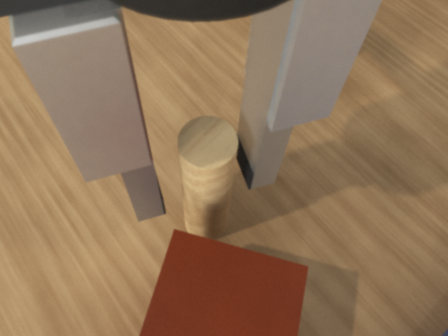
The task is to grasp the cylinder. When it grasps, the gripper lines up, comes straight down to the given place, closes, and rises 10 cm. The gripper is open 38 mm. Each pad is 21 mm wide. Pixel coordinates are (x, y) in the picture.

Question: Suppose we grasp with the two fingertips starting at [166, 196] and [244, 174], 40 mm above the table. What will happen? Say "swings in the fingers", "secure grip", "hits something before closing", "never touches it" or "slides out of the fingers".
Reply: secure grip
